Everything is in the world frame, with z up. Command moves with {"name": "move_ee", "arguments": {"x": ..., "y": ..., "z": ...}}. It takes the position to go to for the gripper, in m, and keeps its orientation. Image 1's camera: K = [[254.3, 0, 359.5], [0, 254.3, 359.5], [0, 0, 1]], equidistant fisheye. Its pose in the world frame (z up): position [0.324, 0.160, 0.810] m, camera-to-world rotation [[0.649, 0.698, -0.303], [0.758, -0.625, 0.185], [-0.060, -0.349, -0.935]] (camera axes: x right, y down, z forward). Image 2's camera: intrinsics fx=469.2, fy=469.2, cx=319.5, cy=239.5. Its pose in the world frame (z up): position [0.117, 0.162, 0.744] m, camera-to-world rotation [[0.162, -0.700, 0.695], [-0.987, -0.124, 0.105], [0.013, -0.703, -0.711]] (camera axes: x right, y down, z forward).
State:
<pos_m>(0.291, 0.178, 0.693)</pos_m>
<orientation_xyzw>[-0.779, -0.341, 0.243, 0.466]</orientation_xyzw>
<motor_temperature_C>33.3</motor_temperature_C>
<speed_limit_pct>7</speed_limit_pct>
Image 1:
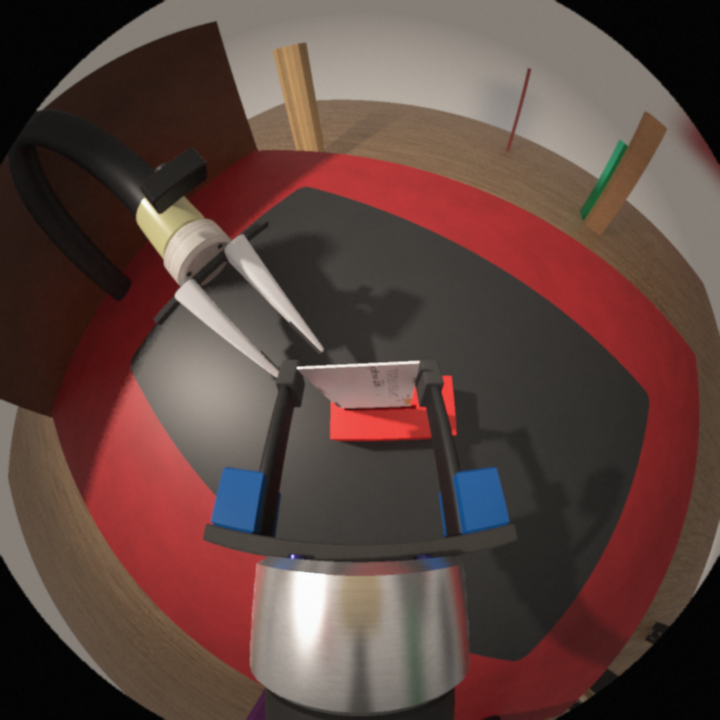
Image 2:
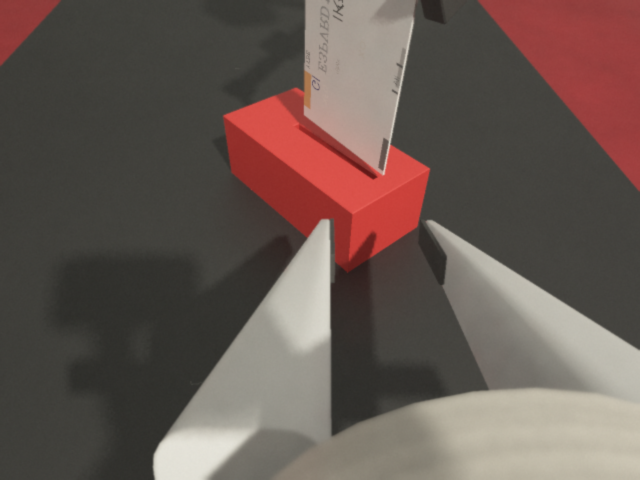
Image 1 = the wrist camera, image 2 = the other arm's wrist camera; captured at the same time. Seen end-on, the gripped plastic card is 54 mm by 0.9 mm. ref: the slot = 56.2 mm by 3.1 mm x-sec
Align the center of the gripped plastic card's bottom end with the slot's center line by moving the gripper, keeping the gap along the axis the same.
{"name": "move_ee", "arguments": {"x": 0.294, "y": 0.182, "z": 0.693}}
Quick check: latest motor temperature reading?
33.3 C
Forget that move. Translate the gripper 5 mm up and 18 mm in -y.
{"name": "move_ee", "arguments": {"x": 0.291, "y": 0.160, "z": 0.698}}
